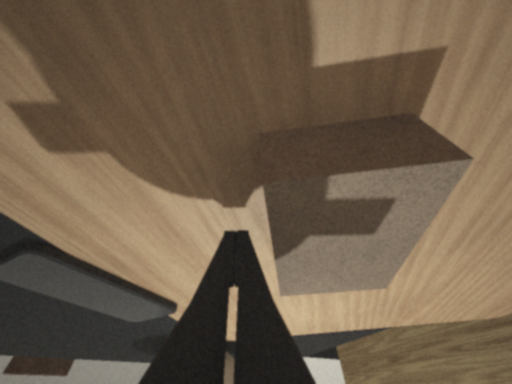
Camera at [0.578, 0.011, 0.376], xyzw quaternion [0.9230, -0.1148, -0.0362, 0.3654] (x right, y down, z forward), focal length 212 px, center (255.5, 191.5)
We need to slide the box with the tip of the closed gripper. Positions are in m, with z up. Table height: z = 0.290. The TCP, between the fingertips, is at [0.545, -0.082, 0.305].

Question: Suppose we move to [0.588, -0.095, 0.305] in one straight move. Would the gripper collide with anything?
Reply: Yes.
